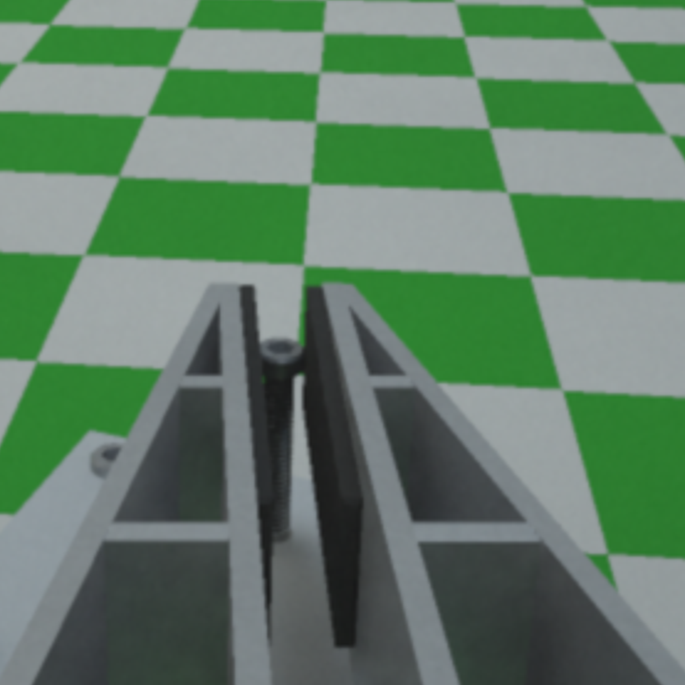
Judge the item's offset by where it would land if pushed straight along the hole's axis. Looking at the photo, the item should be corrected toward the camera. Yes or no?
No
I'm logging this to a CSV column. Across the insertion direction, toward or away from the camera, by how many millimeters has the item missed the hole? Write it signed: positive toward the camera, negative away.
0.7
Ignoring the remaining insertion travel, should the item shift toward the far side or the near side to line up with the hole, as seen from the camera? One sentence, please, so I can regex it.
It should shift toward the far side.
